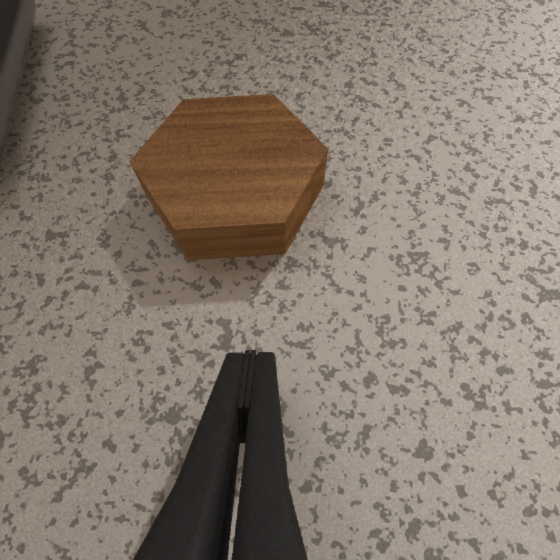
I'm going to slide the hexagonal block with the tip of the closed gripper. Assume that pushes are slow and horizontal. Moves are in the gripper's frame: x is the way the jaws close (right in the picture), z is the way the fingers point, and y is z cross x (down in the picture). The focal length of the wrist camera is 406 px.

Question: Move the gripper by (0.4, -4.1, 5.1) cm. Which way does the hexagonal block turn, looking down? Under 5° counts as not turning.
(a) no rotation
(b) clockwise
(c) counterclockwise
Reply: c
